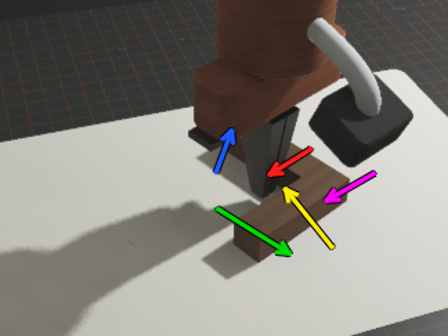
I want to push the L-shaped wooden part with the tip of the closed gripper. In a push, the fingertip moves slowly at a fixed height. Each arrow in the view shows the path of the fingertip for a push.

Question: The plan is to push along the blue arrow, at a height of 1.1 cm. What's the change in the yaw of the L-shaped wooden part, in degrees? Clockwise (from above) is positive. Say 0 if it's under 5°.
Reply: 12

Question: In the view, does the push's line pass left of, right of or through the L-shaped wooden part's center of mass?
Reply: Left of it

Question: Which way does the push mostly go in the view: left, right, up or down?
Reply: up

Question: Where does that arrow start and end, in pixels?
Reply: From [216, 171] to [231, 130]
